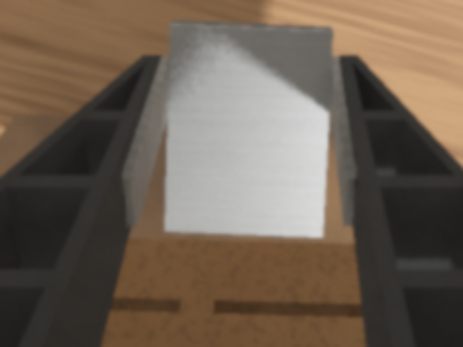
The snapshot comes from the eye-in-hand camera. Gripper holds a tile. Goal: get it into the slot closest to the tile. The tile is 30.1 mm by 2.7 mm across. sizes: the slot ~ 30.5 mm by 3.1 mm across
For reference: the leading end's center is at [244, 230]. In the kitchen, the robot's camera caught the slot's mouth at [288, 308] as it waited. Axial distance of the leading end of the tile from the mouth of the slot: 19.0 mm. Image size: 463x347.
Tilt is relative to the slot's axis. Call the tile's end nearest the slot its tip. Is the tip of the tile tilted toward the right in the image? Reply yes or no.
no

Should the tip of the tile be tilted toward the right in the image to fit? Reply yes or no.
yes

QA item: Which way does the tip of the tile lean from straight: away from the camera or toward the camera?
The tip leans 8.5° toward the camera.

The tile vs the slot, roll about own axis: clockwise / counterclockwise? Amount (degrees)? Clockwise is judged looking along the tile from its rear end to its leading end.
1.0° counterclockwise

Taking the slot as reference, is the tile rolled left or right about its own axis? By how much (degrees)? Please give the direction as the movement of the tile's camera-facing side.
1.0° right

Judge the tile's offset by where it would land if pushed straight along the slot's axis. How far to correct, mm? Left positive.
-9 mm

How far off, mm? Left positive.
9 mm

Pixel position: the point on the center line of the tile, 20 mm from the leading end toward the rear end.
[248, 131]

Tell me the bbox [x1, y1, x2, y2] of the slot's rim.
[211, 300, 365, 317]

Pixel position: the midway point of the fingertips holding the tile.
[250, 76]

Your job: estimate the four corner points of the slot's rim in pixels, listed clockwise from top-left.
[213, 300], [363, 304], [365, 317], [211, 313]

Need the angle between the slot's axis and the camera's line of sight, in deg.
42.6

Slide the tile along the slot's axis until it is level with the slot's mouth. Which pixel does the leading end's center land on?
[244, 310]
